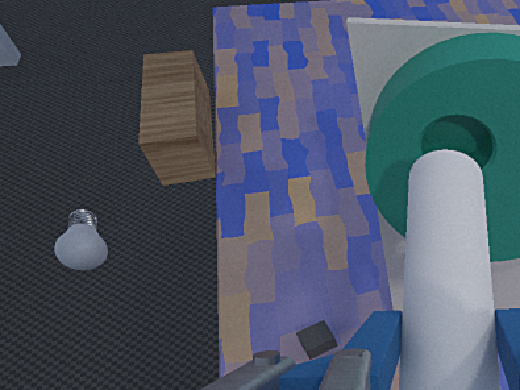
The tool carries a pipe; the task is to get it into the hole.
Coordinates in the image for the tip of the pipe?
(446, 180)
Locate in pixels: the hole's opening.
(457, 150)
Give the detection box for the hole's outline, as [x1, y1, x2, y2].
[421, 118, 493, 178]
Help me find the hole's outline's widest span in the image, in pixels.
72
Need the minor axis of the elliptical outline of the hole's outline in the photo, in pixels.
61
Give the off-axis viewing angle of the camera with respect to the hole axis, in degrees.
36
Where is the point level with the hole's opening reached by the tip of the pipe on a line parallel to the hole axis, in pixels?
(445, 112)
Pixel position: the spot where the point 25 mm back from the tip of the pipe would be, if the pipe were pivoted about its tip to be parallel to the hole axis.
(447, 231)
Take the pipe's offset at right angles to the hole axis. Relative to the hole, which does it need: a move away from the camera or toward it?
away
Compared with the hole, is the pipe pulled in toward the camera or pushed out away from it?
Pulled in
